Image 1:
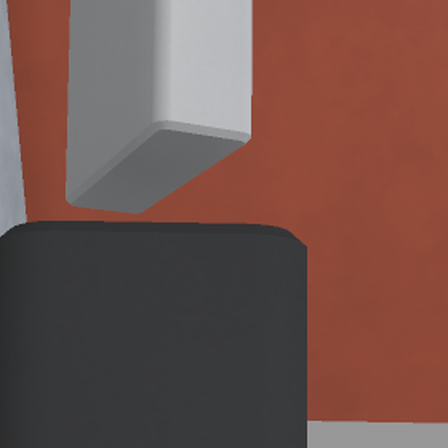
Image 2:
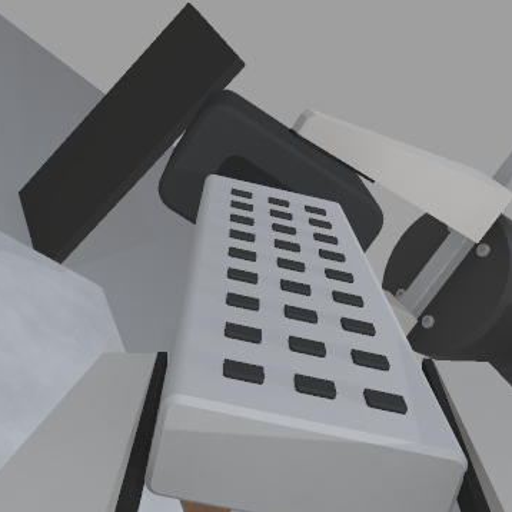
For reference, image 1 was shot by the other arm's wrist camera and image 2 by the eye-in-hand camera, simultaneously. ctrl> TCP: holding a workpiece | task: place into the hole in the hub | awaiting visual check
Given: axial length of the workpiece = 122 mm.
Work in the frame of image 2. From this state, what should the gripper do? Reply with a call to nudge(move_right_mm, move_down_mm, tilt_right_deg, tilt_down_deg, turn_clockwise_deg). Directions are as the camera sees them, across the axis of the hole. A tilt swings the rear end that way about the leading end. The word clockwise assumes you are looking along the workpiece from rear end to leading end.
nudge(2.1, 4.8, 0, 0, 20)

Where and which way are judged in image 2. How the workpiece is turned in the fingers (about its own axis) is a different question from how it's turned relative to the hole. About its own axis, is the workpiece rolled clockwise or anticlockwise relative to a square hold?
clockwise

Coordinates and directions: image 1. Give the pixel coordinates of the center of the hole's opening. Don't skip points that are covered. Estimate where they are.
[126, 276]

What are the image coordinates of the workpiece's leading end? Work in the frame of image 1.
[148, 177]

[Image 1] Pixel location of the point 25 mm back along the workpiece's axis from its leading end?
[150, 4]

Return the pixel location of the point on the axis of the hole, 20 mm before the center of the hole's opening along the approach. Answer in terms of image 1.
[128, 129]

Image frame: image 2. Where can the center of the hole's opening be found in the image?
[274, 215]

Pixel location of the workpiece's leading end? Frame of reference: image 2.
[269, 212]

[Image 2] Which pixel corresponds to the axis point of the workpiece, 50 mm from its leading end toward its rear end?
[277, 273]

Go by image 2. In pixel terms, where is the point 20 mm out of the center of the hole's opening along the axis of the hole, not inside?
[277, 235]

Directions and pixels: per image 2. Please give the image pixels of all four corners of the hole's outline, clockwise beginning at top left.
[231, 149], [352, 228], [315, 278], [195, 202]

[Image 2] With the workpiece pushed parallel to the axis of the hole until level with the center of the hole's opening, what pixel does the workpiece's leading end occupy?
[267, 198]

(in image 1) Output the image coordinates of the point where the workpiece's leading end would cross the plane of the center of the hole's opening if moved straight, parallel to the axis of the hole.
[146, 283]

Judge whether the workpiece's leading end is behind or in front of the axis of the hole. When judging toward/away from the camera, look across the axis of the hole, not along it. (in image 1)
behind

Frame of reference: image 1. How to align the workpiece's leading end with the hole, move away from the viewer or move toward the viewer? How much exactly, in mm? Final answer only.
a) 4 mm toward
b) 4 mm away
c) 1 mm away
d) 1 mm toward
a

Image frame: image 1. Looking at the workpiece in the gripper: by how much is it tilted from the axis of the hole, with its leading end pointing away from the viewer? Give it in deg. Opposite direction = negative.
0
